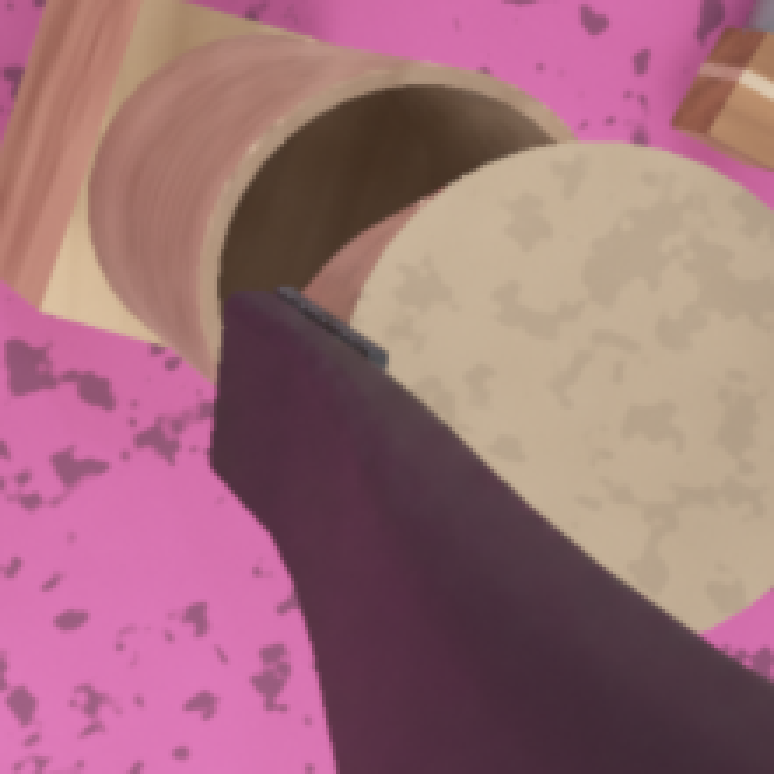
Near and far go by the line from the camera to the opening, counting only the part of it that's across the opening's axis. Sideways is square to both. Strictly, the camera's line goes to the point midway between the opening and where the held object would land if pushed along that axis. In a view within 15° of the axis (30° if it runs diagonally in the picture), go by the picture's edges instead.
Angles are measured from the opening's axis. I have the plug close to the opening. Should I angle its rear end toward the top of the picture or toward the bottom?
Bottom
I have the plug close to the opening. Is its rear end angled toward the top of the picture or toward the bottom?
Top
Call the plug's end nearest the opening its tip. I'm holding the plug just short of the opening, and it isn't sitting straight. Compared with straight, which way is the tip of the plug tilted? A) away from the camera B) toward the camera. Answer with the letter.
A
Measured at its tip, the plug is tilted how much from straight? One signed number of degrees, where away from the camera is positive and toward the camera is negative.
+8.4°
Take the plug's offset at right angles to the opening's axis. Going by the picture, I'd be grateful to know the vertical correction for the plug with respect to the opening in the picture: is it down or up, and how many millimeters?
Up, 11.0 mm
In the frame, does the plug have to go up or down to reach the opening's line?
It has to go up in the frame.
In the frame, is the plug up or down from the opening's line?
It's down from the line in the frame.
